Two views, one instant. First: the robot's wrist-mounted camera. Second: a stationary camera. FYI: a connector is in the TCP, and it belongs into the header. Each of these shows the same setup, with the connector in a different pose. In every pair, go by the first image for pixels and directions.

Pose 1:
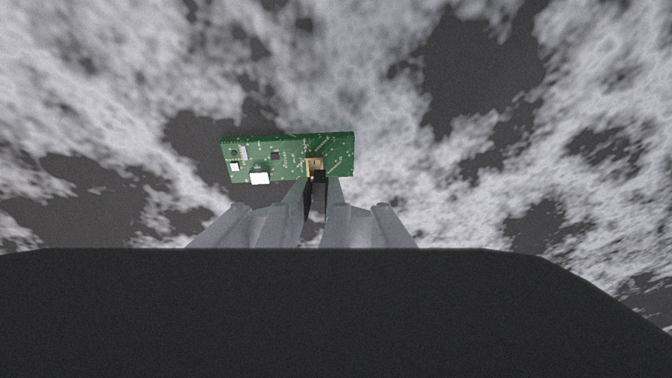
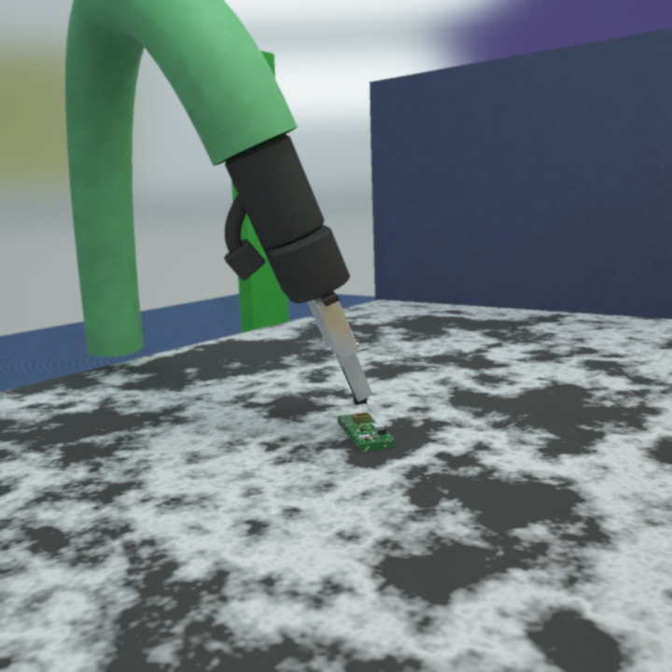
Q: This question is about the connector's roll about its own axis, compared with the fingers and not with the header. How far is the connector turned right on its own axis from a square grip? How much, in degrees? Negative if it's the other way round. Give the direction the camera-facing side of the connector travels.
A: 0
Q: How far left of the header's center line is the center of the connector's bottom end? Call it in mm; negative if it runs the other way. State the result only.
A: -3.0
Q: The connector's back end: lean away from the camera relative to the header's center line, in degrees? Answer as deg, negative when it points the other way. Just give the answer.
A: 0
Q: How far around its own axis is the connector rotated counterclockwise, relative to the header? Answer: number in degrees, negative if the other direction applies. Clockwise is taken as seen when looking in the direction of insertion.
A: -1
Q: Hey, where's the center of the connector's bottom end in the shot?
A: (320, 177)
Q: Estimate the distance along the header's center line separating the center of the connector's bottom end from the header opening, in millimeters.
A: 9.9 mm

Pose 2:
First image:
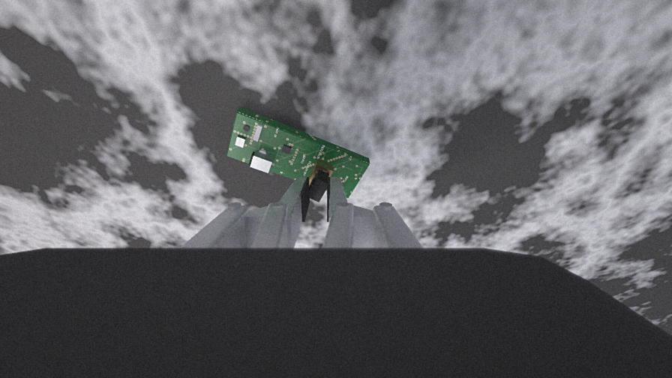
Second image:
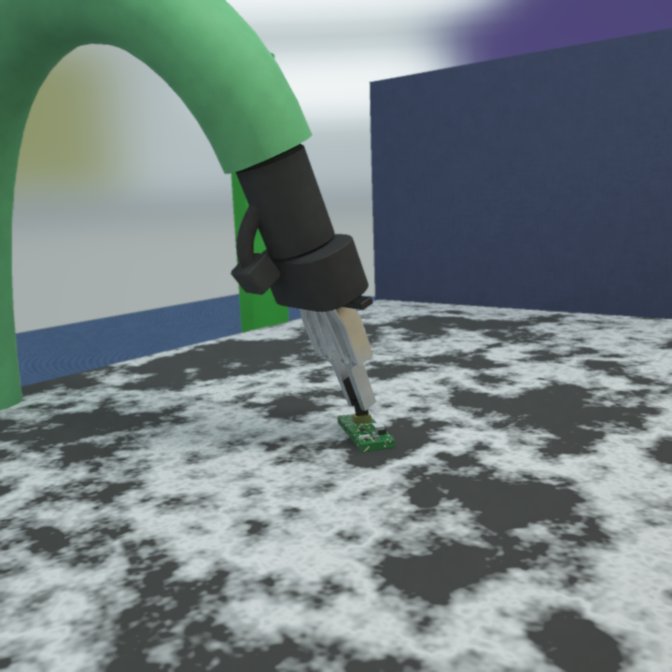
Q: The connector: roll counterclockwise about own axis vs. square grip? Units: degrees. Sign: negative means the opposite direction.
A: -27
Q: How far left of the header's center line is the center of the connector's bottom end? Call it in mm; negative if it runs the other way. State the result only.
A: 0.2
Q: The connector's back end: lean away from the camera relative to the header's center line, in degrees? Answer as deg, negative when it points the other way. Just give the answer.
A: -8
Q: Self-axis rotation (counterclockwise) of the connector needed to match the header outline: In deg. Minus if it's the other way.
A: 3
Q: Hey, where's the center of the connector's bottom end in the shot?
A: (319, 179)
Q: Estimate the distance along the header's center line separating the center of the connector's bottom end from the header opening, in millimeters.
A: 1.1 mm

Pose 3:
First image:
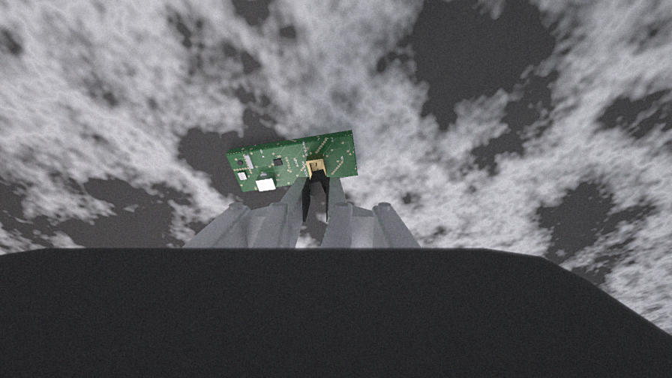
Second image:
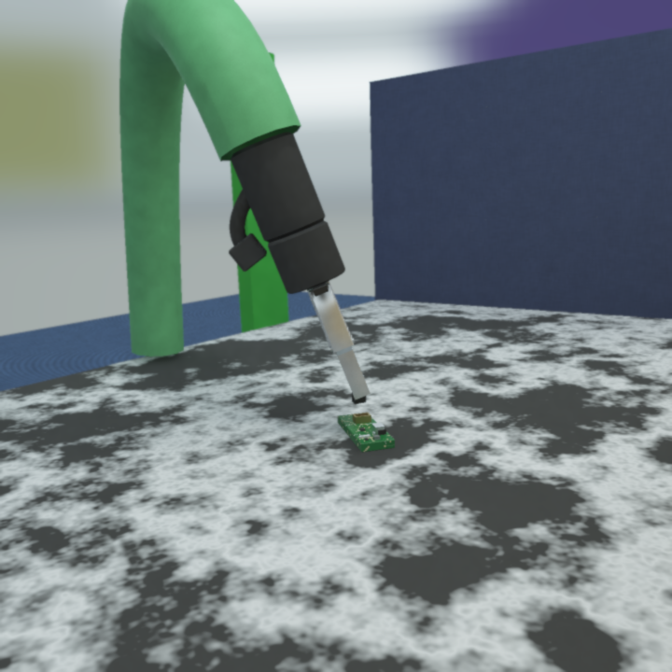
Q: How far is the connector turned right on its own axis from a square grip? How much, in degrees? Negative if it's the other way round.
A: -18
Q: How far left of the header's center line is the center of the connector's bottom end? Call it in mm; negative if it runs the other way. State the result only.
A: -3.0
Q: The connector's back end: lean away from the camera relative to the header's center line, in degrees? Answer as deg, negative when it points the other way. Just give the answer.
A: 1
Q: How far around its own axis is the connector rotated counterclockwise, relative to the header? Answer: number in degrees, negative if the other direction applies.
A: 9
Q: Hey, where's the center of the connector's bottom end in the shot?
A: (321, 177)
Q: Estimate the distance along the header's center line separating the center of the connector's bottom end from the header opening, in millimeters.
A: 10.9 mm

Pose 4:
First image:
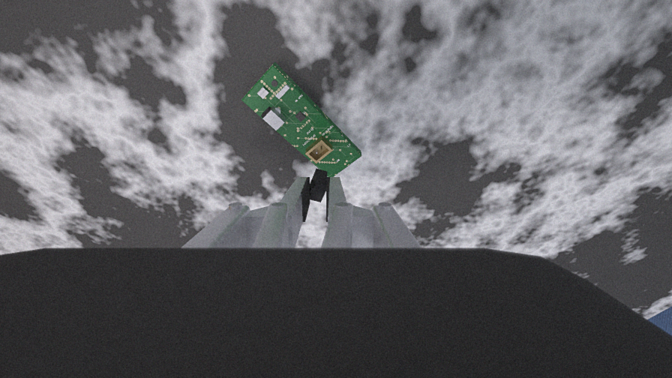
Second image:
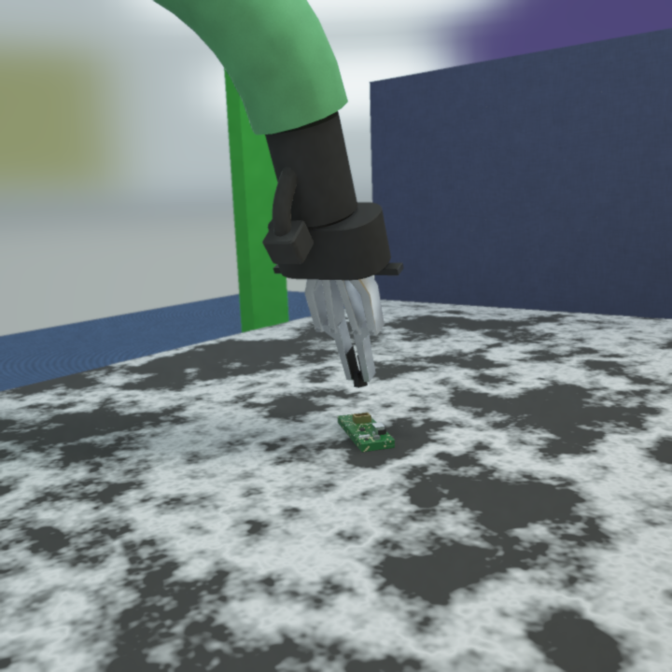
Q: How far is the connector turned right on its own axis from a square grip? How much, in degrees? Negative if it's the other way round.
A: 21
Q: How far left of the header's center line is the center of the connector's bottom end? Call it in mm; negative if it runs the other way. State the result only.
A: -1.0
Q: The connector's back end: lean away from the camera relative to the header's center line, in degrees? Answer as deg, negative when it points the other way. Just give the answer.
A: 2
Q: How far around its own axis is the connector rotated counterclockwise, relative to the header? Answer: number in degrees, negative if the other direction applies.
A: 27
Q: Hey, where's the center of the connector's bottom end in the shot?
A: (318, 176)
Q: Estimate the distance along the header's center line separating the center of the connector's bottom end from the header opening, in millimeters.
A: 26.4 mm

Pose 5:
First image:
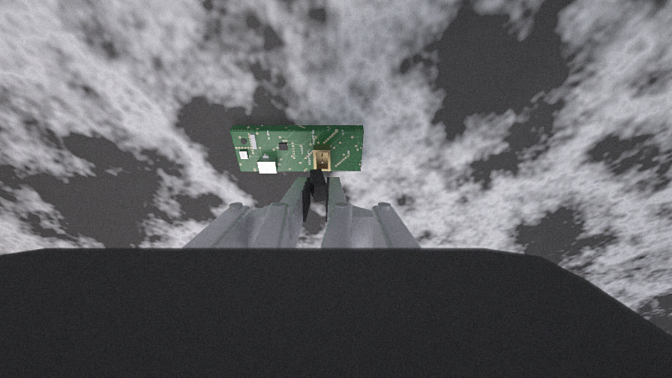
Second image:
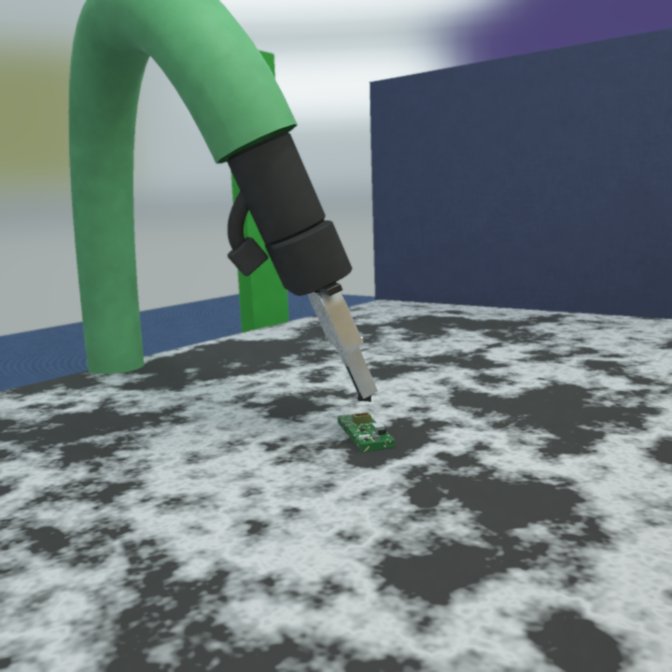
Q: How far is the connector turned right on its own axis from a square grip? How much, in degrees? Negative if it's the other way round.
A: 4
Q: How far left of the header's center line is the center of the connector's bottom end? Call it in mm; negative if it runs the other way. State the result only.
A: 3.4
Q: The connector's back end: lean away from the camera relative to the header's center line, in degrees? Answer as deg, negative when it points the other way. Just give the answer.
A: 10
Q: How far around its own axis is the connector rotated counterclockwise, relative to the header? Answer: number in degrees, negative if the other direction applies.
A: -2
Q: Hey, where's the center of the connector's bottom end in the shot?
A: (315, 175)
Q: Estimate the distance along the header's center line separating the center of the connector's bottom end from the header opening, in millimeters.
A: 13.4 mm

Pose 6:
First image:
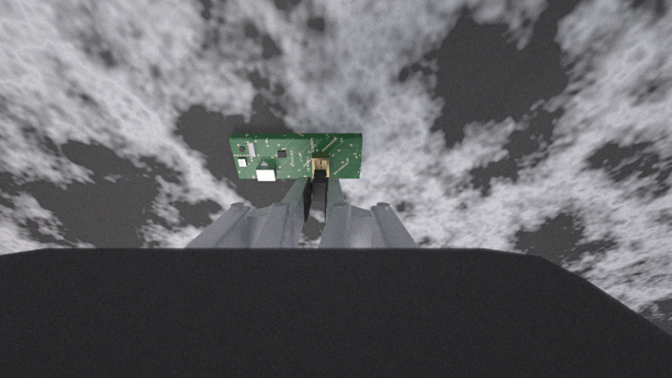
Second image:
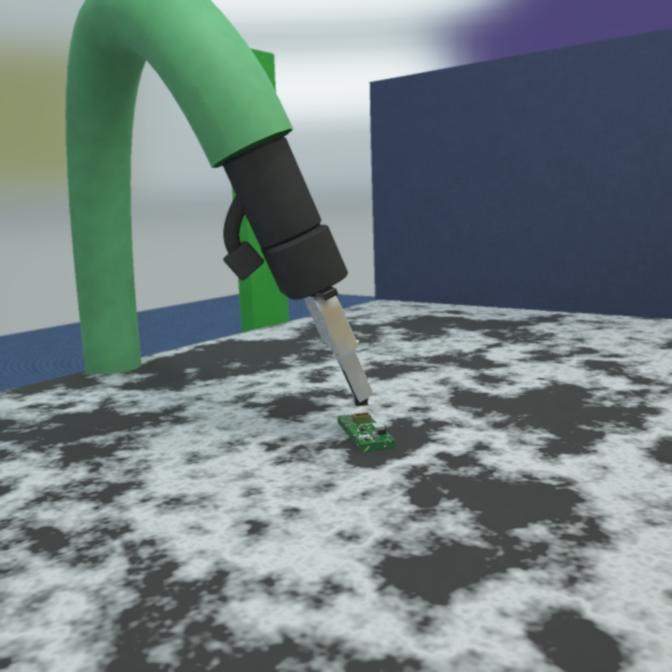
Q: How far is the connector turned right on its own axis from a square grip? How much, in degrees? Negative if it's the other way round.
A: 0
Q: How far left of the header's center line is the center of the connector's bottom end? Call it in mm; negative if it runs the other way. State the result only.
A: 0.0
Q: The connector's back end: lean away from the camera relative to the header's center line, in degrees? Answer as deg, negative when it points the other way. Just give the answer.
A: 0
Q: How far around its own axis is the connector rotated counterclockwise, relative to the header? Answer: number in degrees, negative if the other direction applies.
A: 0
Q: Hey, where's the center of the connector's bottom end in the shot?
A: (320, 177)
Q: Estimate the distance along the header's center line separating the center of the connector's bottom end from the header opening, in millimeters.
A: 9.2 mm
